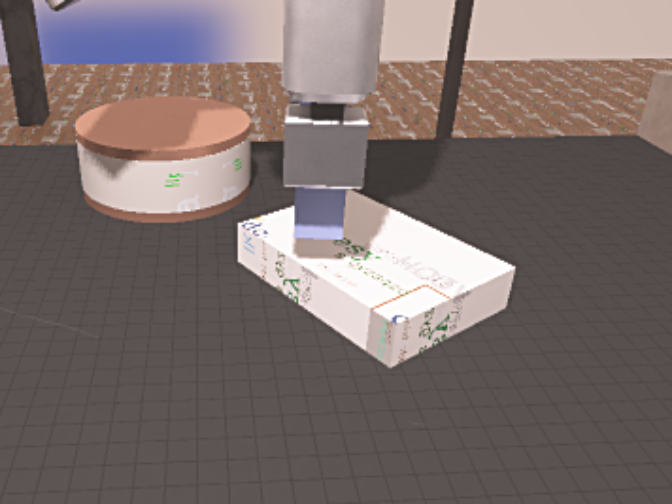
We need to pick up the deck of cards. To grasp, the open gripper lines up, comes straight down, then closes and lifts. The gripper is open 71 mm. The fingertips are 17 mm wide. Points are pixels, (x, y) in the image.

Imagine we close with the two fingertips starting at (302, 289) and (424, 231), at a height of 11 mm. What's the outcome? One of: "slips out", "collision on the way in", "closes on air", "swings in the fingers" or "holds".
holds
